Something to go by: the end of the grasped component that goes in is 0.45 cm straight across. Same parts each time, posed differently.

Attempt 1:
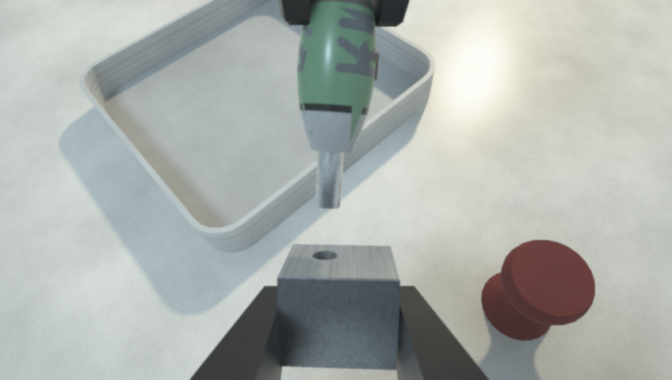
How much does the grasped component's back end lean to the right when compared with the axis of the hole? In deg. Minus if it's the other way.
3.6
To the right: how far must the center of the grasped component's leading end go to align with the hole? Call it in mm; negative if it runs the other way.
-0.4
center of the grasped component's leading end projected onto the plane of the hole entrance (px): (327, 261)
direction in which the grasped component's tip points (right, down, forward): [-0.07, 0.98, 0.17]

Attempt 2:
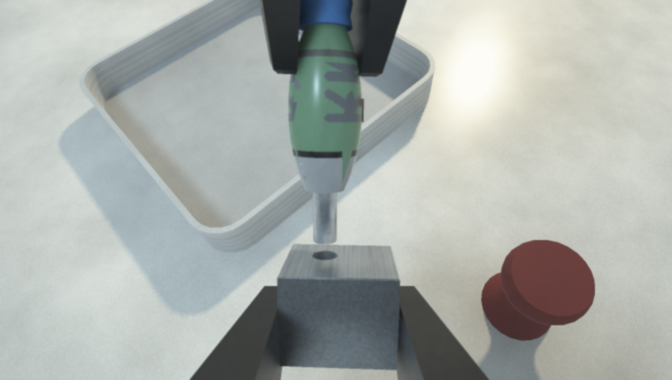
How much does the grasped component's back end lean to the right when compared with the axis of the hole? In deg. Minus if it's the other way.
0.0
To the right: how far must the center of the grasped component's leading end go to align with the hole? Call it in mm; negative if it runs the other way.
0.0
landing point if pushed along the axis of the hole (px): (324, 255)
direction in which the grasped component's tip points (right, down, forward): [-0.01, 0.98, 0.20]

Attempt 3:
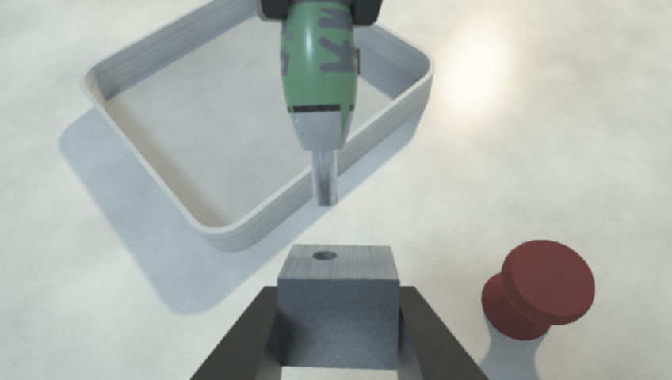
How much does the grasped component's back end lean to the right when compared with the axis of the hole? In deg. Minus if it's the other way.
-2.8
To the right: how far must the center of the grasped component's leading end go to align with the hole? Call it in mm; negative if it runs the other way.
-0.2
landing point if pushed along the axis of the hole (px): (325, 258)
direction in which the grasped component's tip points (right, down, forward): [0.04, 0.98, 0.20]

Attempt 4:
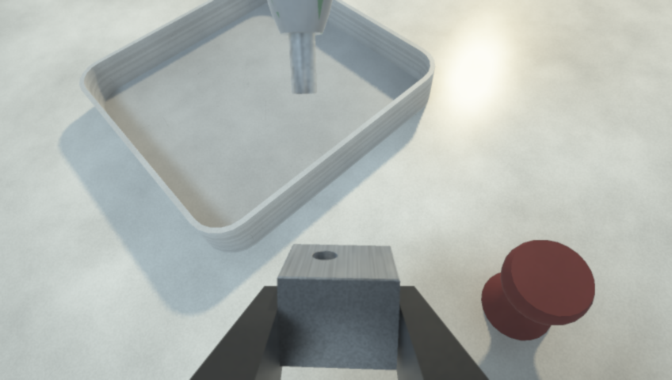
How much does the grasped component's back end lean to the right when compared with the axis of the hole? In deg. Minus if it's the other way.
-2.1
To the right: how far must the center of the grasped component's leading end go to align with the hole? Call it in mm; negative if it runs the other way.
3.6
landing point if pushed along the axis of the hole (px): (305, 252)
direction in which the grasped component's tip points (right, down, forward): [0.02, 0.95, 0.30]

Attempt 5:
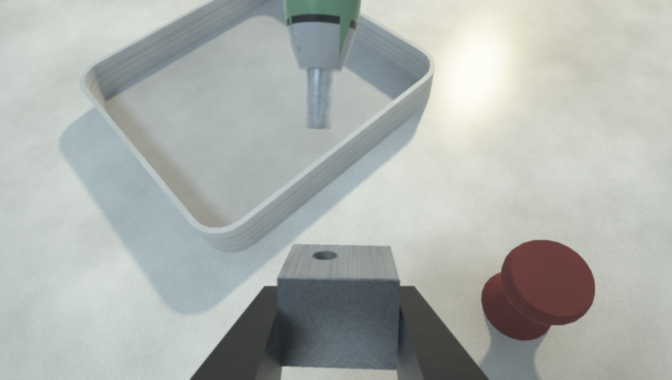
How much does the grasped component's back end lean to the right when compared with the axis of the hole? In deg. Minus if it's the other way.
2.1
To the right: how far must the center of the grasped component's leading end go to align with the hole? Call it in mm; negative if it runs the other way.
1.2
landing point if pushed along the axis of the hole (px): (318, 257)
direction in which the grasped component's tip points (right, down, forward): [-0.04, 0.98, 0.19]

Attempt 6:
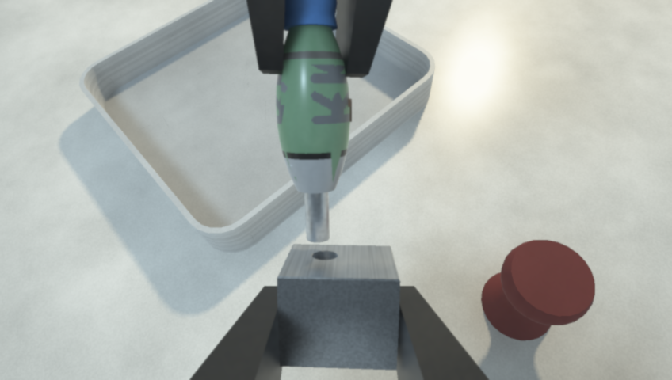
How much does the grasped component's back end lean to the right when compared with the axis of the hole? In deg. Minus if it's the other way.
-1.8
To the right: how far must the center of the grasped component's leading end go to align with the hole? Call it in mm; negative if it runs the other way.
1.3
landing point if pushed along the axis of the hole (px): (318, 252)
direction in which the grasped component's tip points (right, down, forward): [0.02, 0.97, 0.24]
